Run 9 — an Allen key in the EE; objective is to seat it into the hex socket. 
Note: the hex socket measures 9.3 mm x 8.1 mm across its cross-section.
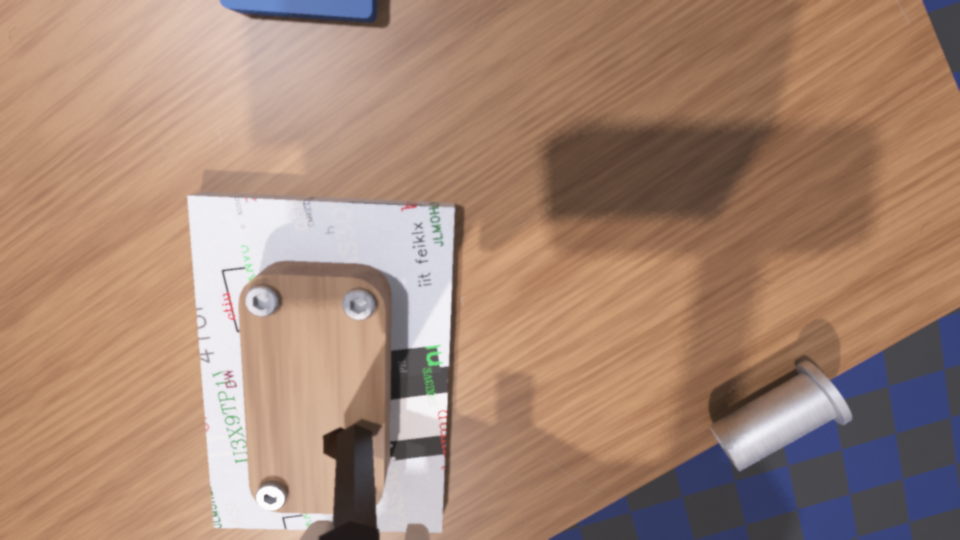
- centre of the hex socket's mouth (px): (340, 444)
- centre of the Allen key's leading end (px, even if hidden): (355, 440)
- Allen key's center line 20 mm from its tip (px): (355, 496)
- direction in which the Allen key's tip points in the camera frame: [-0.20, -0.27, 0.94]
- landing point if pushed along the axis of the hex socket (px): (357, 433)
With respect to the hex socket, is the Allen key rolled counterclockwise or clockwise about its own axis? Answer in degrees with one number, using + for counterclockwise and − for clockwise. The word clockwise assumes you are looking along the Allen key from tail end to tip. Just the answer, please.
2
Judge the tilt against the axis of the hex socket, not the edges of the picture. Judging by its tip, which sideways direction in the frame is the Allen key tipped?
Left
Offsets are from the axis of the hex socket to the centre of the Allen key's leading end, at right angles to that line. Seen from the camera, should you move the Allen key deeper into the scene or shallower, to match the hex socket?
Deeper
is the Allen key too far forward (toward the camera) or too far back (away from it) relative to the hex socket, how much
too far forward, 3.9 mm
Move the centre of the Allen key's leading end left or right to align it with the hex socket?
left
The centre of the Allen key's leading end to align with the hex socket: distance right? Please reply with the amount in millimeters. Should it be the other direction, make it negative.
-2.7
